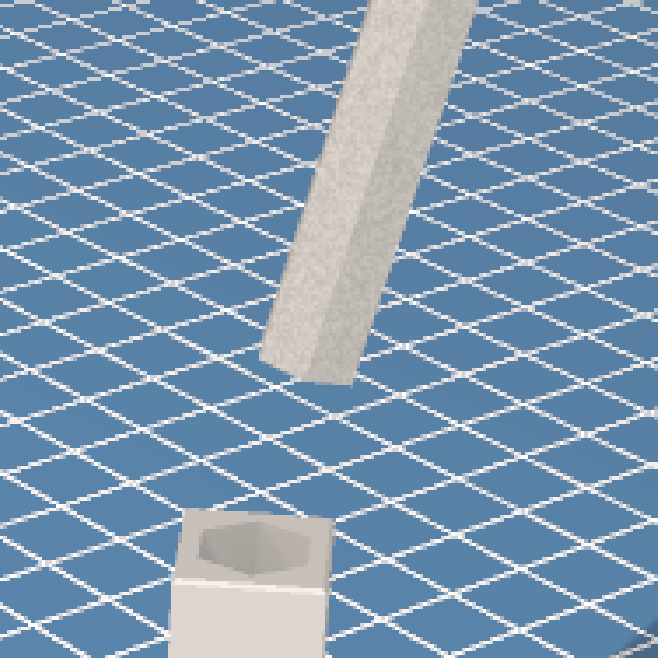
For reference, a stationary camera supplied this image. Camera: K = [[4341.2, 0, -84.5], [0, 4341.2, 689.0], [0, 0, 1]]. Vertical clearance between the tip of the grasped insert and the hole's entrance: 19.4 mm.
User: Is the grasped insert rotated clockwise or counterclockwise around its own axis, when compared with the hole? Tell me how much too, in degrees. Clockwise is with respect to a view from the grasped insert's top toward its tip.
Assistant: 0 degrees
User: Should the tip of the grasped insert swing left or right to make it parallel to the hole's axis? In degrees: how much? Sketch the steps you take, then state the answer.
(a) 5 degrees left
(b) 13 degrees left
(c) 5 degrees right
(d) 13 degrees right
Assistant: Tip at (306, 363)
30 mm back along its center line: (408, 48)
If it were straight, that would be at (327, 43)
The difference has a component of 81.8 px right
At about 11.66 px/mm, that's 81.8 / 11.66 = 7.0 mm
Its top leans asin(7.0 / 30) = 13° that way, so its tip points left
Answer: d
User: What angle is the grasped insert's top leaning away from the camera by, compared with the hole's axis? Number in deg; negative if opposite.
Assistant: 5
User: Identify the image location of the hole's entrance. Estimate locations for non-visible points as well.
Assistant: (255, 547)
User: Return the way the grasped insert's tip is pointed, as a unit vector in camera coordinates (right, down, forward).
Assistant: [-0.26, 0.88, 0.40]
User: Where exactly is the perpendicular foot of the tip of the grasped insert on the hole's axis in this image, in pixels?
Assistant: (266, 353)
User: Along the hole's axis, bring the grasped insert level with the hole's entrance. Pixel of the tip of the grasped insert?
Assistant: (293, 558)
